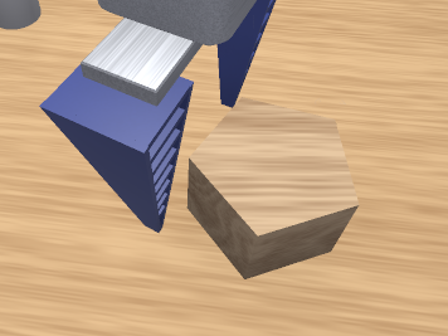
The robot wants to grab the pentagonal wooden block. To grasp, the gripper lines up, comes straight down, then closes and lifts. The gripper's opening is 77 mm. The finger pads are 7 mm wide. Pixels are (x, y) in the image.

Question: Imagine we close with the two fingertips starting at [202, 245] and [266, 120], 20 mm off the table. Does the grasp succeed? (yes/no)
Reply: yes
